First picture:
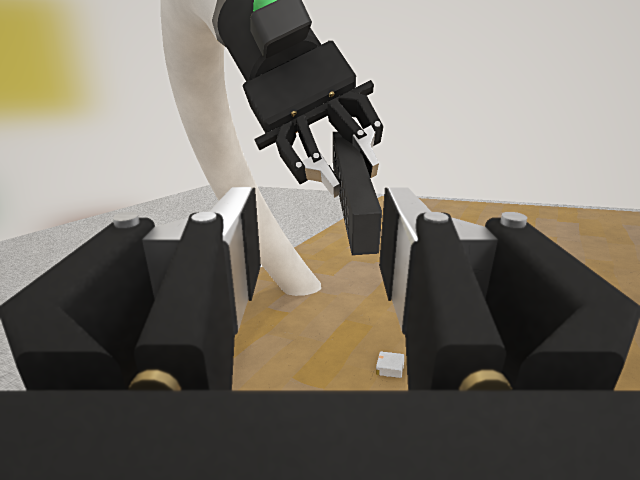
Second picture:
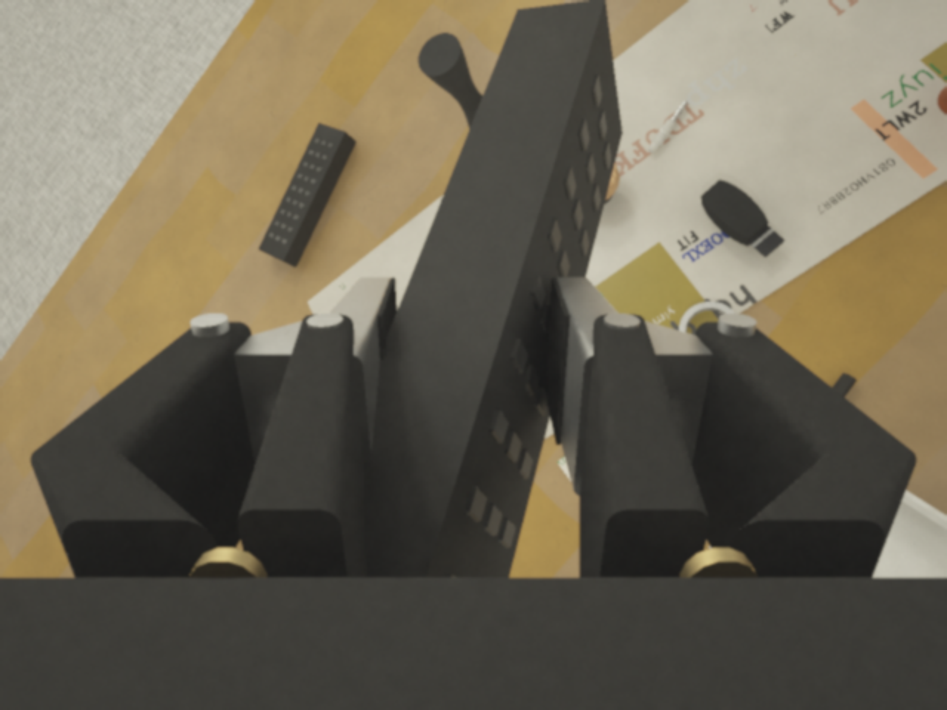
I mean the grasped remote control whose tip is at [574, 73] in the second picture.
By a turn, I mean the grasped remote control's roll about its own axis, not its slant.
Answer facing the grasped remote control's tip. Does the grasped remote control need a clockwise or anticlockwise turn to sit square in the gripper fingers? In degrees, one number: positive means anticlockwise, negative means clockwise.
+18.3

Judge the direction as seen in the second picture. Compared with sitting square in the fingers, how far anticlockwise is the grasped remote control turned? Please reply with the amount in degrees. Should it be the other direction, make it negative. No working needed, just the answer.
+18.3

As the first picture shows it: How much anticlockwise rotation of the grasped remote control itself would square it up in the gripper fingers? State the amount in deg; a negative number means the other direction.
+18.3
